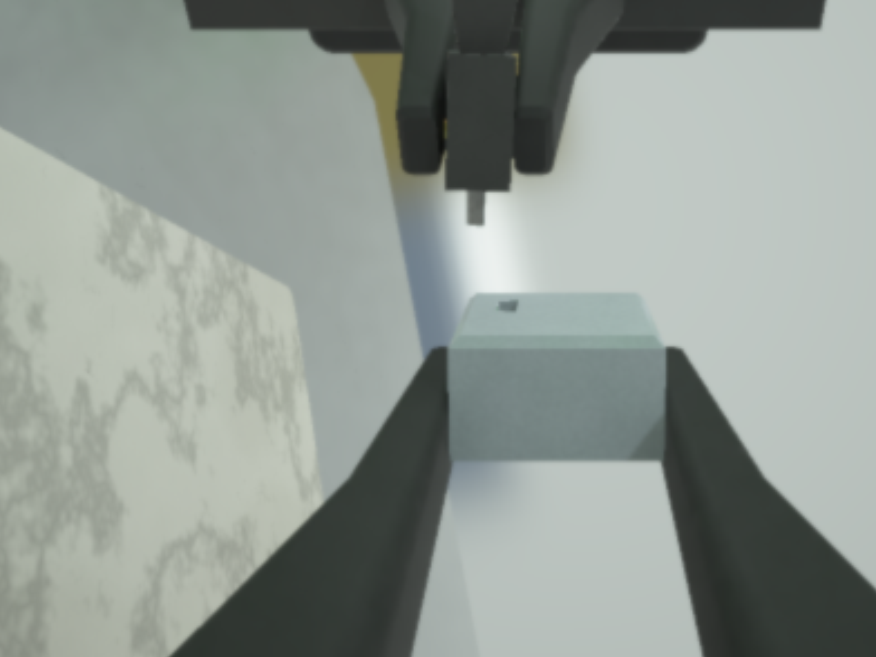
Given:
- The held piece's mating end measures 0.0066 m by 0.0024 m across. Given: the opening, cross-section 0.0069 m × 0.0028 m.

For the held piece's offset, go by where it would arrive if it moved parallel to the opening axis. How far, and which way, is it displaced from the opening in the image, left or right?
4 mm left
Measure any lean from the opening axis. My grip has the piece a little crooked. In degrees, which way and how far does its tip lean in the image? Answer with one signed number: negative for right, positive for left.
3°
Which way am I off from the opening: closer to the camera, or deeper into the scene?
Closer to the camera.
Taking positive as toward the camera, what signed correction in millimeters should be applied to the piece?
-3 mm
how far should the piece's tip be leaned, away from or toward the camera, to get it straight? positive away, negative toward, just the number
-5°
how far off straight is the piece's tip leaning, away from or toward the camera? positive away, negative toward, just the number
+5°
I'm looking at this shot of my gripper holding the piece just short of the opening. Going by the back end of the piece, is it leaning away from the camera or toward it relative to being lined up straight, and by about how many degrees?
Toward the camera, 5°
